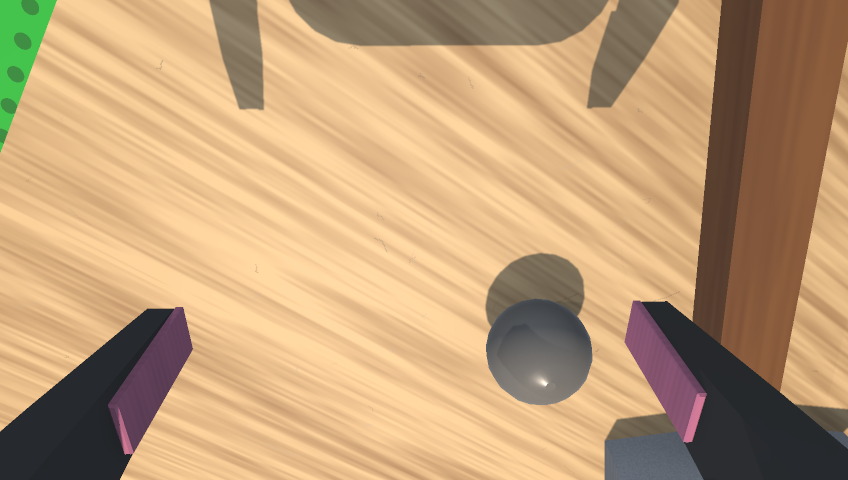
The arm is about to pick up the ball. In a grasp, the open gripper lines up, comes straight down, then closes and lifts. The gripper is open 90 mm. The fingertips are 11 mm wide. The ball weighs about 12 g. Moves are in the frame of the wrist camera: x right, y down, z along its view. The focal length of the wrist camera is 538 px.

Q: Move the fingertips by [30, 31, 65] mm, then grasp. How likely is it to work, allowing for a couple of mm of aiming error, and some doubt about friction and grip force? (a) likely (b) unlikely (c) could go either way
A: c
